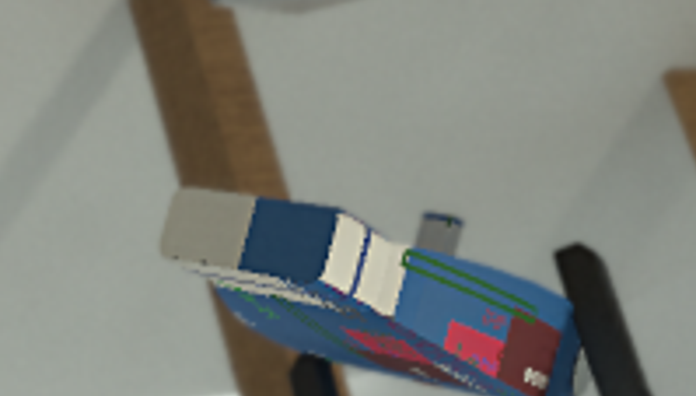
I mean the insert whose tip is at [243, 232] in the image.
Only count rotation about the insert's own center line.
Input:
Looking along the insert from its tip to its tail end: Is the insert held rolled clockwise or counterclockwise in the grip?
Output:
Clockwise
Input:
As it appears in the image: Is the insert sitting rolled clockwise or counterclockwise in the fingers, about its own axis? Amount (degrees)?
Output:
32° clockwise
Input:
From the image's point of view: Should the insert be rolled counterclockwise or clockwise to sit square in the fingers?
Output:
Counterclockwise
